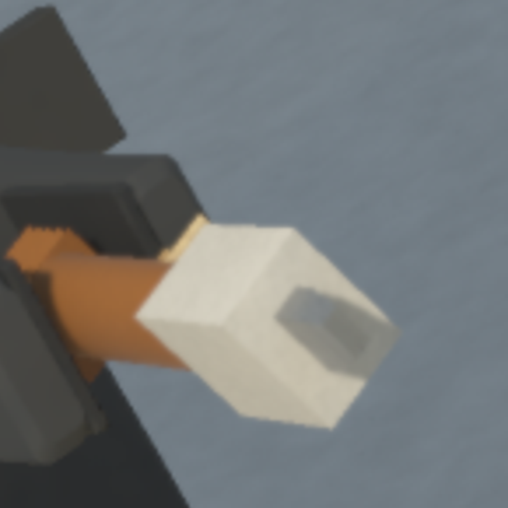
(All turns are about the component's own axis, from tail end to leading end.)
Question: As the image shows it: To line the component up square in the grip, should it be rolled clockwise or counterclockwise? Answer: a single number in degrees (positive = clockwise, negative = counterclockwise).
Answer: 18
